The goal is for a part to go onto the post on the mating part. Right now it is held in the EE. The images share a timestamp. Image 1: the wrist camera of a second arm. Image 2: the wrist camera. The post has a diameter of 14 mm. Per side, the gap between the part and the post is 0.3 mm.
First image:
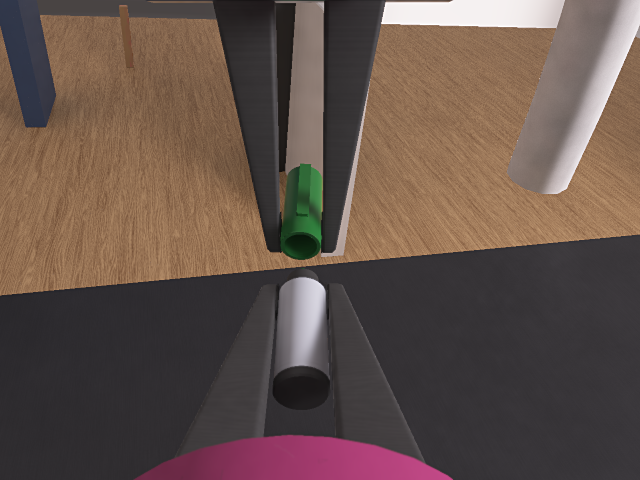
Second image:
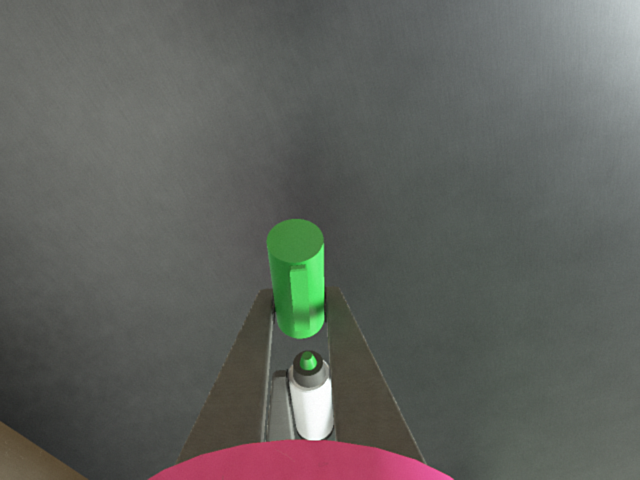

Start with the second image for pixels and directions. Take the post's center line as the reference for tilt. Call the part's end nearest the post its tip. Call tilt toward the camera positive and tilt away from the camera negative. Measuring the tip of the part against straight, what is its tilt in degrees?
-7°

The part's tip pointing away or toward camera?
away

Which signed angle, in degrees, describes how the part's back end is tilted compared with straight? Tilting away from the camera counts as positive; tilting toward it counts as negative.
-7°

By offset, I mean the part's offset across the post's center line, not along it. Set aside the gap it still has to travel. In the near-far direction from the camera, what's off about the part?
It's too far from the camera.

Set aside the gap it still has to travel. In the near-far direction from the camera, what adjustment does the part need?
Move it nearer the camera.

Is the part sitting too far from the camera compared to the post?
Yes

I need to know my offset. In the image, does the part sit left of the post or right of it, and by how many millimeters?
Left of it, 1 mm

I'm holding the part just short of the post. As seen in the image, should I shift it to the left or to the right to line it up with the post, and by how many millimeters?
To the right, 1 mm
